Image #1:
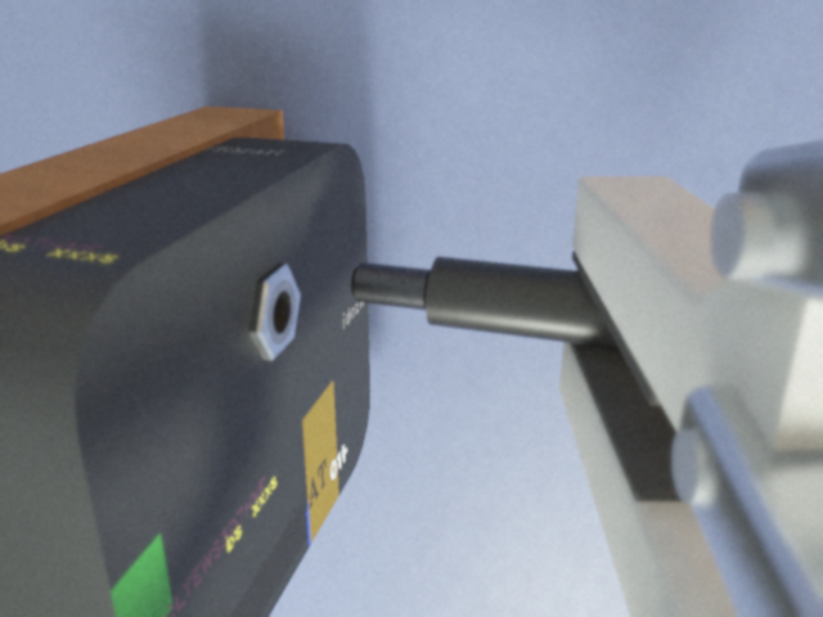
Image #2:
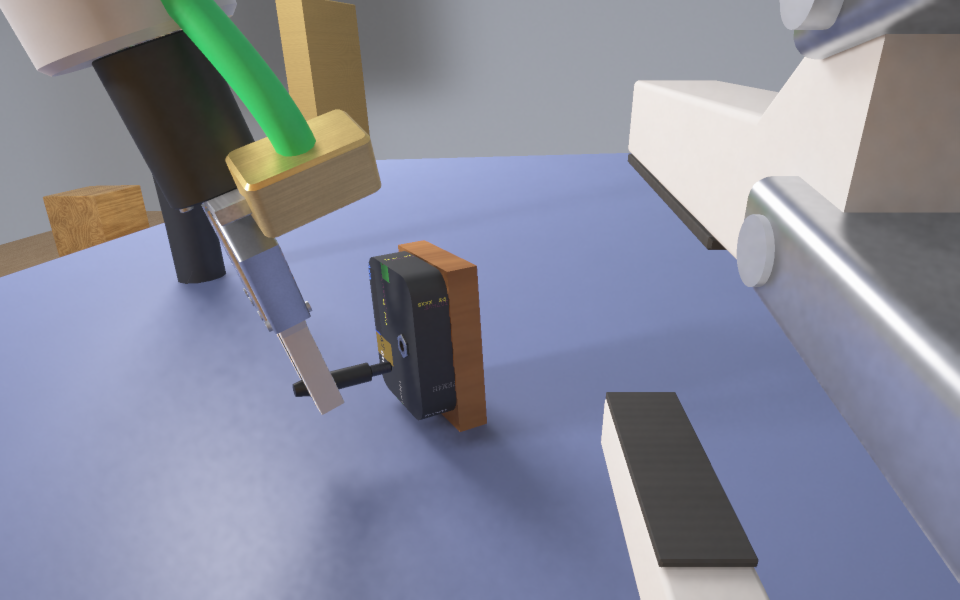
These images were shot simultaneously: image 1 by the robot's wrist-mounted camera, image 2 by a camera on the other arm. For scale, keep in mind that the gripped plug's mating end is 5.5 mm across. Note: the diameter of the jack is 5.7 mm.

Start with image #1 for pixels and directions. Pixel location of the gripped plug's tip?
(355, 281)

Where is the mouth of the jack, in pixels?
(281, 312)

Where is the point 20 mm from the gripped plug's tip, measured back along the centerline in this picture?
(503, 298)

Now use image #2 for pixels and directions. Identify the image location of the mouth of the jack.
(401, 346)

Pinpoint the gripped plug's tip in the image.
(390, 366)

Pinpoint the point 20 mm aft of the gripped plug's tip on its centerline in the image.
(350, 376)

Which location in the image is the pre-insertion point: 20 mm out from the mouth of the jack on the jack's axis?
(361, 356)

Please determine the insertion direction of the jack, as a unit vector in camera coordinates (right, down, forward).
[0.88, -0.20, 0.42]

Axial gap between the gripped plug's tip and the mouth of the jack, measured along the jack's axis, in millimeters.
7.3 mm

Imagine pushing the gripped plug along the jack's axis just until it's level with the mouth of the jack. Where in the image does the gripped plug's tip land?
(404, 362)

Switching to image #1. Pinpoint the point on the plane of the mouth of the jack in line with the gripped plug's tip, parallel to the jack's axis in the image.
(305, 275)

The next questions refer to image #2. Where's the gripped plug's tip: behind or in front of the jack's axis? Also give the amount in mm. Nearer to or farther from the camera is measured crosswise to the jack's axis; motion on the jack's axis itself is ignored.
1.5 mm behind

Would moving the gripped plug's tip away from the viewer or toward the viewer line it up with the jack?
toward

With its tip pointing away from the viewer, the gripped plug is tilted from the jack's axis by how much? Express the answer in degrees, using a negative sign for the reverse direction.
0.3

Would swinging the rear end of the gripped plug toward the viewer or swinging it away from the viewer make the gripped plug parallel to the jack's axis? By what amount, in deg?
0.3° away

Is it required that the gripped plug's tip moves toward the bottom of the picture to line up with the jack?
no

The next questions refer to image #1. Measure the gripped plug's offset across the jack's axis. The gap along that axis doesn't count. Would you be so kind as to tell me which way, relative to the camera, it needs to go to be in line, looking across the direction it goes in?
Toward the camera

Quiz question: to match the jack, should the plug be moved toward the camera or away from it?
Toward it
